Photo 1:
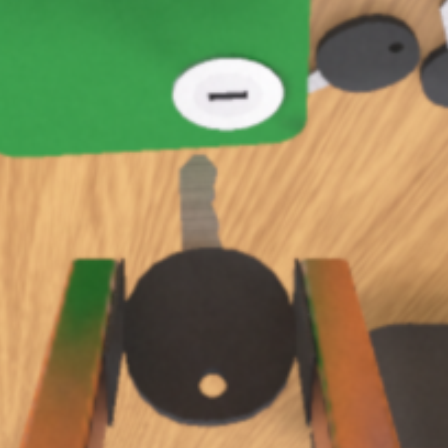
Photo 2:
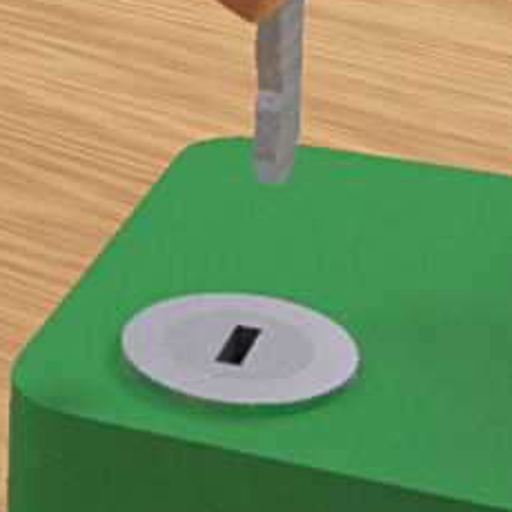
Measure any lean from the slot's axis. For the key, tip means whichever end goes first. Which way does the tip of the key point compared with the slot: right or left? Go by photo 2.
Right
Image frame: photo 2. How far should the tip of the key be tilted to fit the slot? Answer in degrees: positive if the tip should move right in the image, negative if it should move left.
-3°
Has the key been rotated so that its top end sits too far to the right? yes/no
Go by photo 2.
no
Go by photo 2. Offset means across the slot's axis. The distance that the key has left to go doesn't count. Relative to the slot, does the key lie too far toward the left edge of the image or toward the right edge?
It lies too far toward the right edge.
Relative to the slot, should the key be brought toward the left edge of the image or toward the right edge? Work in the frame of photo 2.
It should be brought toward the left edge.
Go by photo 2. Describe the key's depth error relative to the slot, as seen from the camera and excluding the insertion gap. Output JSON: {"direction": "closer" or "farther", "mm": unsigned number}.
{"direction": "farther", "mm": 5.4}
